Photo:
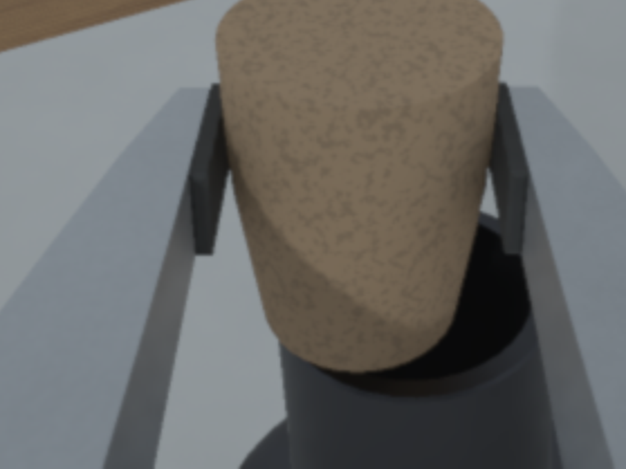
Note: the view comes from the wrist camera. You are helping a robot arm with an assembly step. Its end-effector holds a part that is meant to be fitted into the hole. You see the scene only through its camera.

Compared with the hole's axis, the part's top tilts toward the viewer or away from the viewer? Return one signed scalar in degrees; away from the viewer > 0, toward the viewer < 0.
0

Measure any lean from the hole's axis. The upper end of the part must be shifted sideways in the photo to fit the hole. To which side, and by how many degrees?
Left, 3°

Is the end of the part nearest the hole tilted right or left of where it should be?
left

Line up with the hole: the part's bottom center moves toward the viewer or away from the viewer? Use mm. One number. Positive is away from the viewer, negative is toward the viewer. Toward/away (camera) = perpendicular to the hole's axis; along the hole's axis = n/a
3

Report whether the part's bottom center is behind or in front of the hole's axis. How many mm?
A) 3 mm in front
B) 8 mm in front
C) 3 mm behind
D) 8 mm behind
A

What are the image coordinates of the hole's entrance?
(414, 286)

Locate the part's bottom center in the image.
(359, 295)

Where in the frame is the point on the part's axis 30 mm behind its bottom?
(359, 88)

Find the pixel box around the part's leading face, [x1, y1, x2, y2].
[263, 232, 455, 370]

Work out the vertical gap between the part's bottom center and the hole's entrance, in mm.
2 mm

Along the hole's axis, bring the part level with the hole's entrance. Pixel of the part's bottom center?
(360, 306)

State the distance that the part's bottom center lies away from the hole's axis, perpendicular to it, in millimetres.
8 mm
